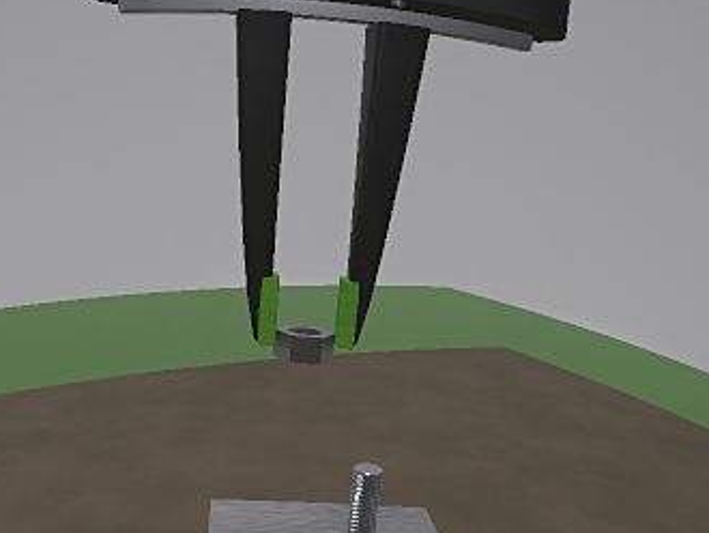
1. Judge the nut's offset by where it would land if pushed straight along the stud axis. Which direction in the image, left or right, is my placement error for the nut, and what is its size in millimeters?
Left, 28.7 mm
